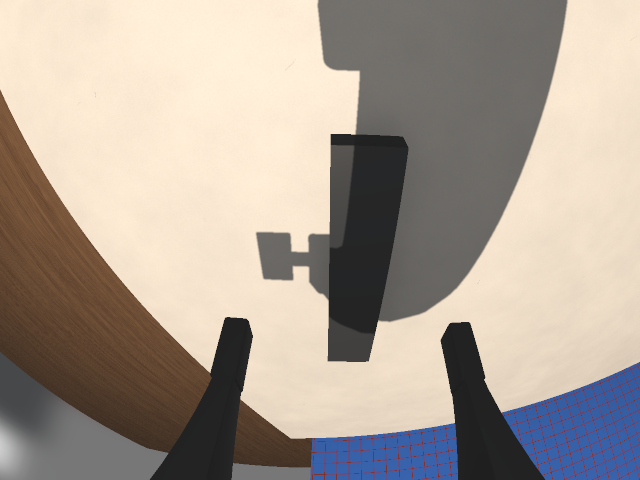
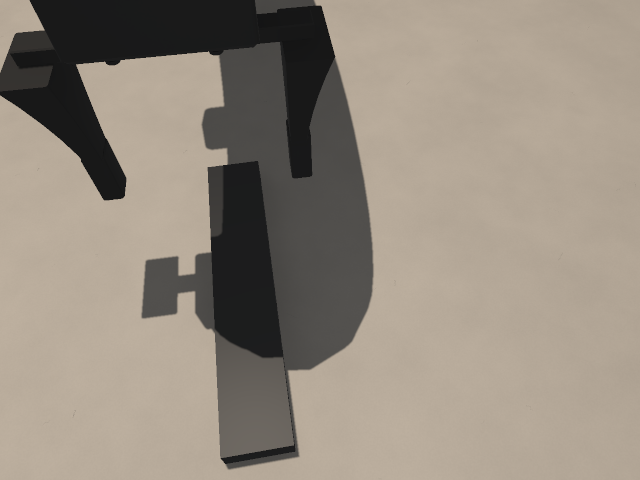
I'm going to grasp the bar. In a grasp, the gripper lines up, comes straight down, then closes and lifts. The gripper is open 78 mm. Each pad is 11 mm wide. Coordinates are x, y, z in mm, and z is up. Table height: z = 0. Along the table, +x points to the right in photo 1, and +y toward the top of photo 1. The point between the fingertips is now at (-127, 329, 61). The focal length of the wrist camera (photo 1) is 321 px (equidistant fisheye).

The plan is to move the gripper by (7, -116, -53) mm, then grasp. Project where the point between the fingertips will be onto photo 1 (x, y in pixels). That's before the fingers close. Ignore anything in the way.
(346, 356)

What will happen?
It's held firmly, and lifts cleanly.
